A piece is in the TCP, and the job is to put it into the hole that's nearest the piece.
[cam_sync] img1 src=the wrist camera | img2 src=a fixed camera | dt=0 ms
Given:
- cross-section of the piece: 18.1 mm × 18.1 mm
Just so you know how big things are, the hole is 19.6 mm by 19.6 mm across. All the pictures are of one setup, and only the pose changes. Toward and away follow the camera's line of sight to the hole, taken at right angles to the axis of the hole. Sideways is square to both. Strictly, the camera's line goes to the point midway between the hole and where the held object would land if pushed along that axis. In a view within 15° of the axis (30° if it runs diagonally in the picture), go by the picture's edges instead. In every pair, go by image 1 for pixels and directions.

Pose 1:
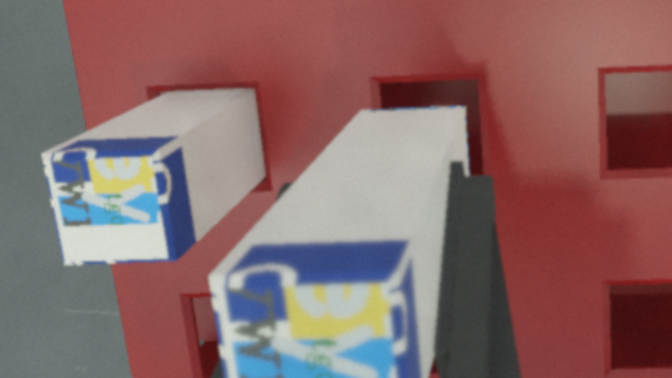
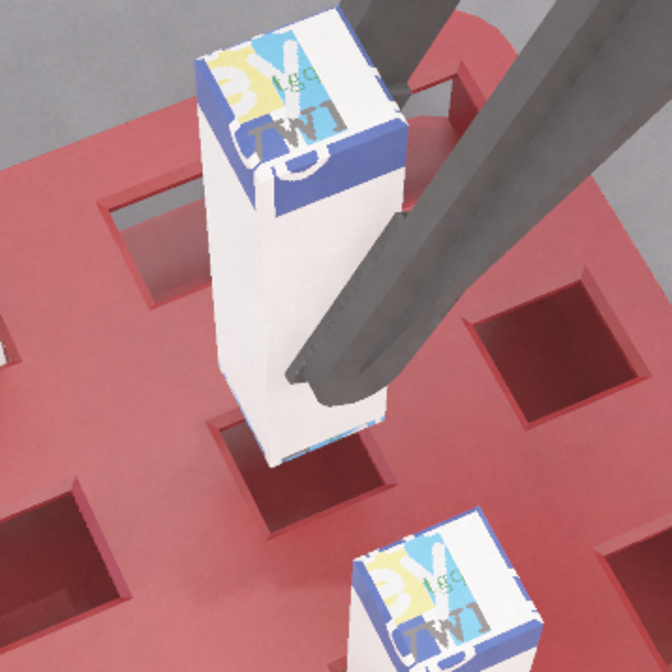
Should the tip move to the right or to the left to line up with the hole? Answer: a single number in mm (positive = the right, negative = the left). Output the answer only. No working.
0
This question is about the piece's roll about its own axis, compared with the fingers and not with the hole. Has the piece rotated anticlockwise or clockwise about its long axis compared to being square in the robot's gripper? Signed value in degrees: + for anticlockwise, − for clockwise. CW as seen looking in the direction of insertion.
0
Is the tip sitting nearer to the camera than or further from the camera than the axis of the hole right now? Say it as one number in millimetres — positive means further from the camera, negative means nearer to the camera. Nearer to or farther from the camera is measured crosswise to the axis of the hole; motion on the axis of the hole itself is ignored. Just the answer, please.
0
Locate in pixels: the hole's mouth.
[430, 131]
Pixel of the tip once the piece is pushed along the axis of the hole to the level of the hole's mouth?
[430, 131]

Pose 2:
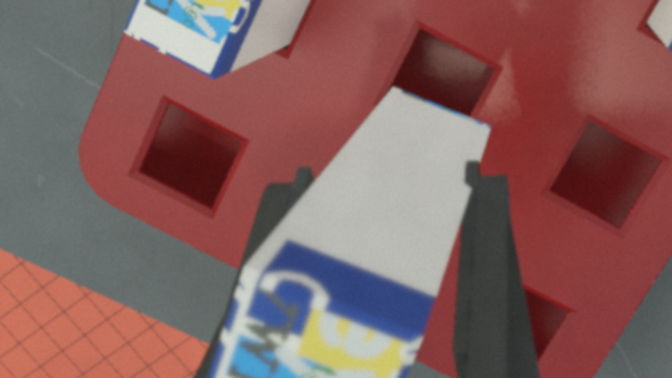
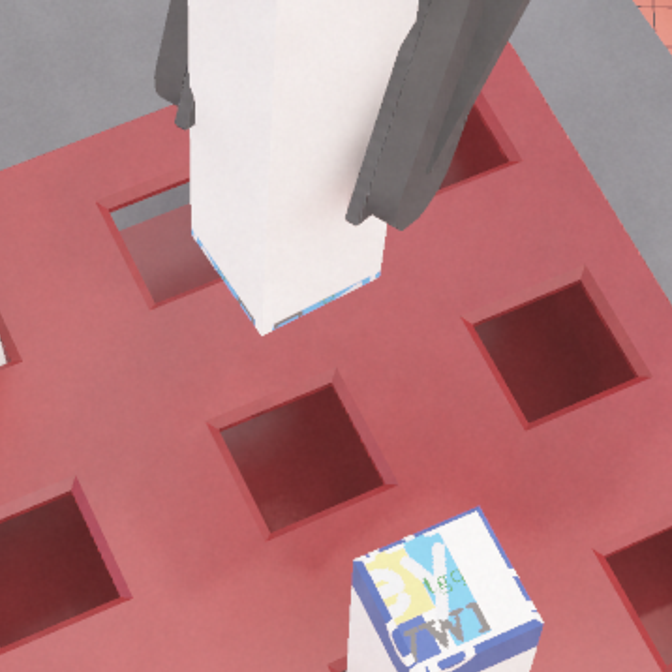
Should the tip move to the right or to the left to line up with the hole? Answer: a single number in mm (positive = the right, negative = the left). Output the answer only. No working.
-4
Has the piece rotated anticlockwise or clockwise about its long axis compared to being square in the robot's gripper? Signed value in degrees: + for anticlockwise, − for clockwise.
-25
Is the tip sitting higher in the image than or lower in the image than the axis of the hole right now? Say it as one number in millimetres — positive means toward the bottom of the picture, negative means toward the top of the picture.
+2
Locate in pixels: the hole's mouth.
[437, 86]
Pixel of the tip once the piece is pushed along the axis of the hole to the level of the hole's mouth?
[456, 96]
